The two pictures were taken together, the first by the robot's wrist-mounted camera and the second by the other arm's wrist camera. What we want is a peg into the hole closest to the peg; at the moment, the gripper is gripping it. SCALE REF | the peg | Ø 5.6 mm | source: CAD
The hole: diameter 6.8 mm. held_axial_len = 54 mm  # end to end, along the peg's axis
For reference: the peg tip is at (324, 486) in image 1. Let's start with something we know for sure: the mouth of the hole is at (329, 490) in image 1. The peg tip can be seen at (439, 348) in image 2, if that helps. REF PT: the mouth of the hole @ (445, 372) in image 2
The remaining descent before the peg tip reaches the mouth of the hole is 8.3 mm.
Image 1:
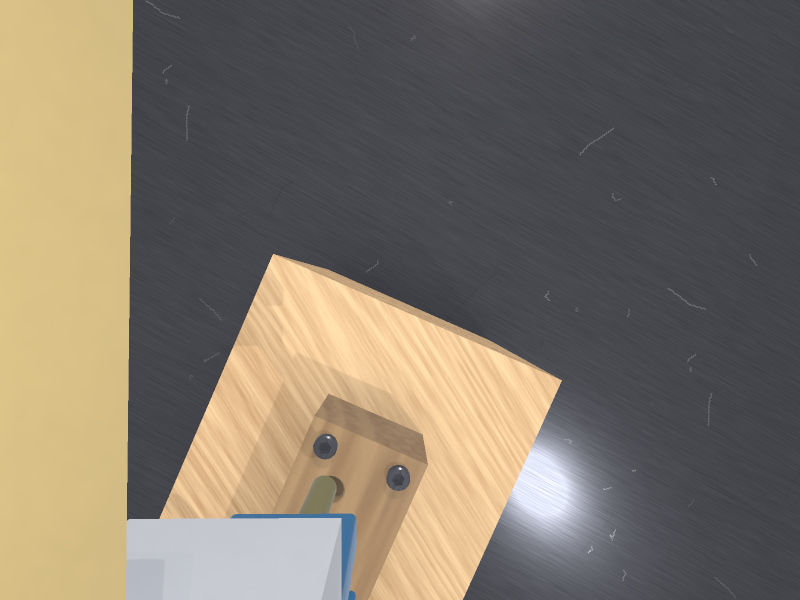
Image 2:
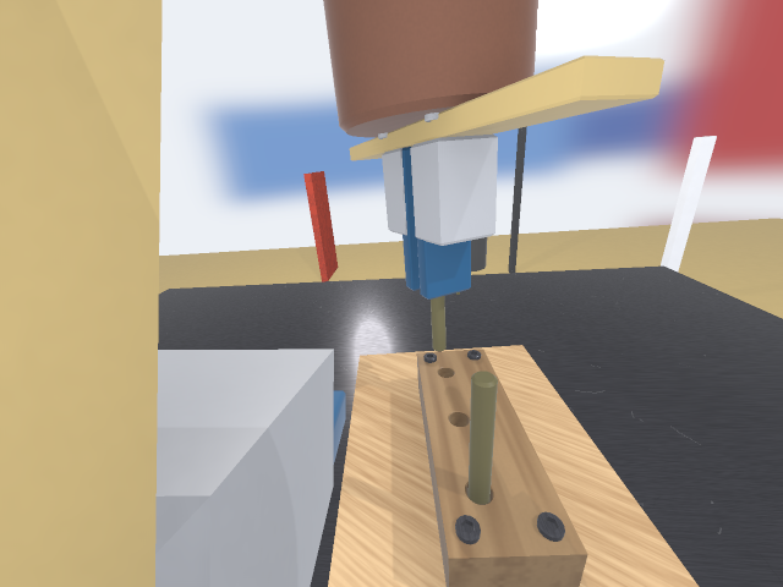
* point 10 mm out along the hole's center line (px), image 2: (445, 351)
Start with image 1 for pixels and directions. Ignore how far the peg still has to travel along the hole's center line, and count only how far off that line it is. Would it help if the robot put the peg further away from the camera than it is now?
Yes
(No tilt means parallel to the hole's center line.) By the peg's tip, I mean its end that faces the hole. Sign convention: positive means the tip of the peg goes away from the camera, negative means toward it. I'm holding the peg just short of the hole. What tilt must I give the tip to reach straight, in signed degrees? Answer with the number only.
-2
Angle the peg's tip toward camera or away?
toward
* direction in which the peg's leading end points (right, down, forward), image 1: [-0.01, 0.02, 1.00]
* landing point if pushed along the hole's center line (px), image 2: (439, 365)
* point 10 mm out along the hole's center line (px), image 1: (321, 513)
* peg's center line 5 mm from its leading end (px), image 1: (320, 497)
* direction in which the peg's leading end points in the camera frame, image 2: [0.10, 0.93, 0.34]
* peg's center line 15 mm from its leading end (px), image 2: (438, 316)
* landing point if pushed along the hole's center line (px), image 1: (330, 469)
